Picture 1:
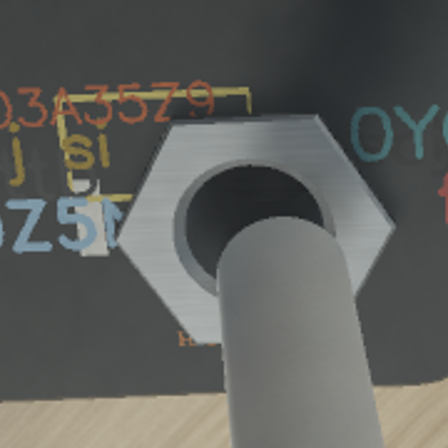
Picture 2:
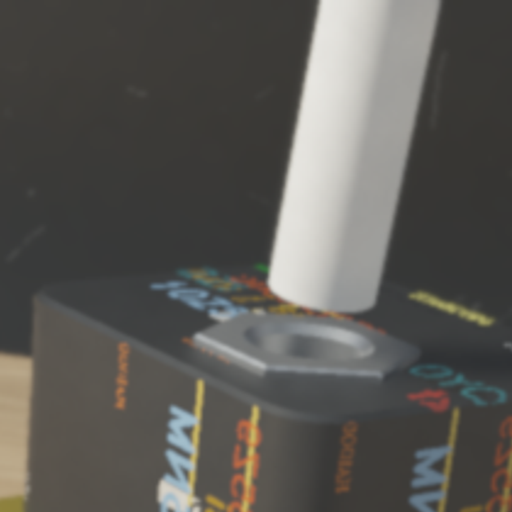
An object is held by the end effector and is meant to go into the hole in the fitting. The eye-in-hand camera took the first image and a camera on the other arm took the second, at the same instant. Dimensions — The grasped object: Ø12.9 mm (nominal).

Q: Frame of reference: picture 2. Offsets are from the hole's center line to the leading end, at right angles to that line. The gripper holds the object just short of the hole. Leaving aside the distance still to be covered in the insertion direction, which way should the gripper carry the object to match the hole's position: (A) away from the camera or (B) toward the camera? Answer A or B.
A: A
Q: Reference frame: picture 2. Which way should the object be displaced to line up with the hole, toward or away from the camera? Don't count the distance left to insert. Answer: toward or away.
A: away
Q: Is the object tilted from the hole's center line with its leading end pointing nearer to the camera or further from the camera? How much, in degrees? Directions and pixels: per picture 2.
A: further, 5 degrees
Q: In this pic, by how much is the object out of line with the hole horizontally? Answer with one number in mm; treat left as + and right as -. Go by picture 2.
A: -0.9 mm
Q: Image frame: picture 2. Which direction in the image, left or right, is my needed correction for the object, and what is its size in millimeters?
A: Left, 0.9 mm
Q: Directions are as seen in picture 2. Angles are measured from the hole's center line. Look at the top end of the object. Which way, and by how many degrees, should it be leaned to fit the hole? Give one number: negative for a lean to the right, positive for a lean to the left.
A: +4°
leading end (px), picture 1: (282, 277)
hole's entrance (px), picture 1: (254, 234)
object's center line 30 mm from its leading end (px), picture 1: (304, 429)
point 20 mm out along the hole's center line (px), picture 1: (239, 326)
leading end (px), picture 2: (322, 291)
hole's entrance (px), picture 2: (308, 340)
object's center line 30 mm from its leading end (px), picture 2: (373, 38)
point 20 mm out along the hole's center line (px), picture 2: (328, 176)
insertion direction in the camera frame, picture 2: [-0.09, 0.89, 0.44]
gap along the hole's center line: 7.0 mm
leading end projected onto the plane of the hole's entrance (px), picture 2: (315, 348)
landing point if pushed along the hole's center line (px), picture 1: (286, 246)
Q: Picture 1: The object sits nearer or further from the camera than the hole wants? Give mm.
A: Further, 0.8 mm.
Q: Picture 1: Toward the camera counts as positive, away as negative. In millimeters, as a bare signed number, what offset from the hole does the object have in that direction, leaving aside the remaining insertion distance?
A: -0.8
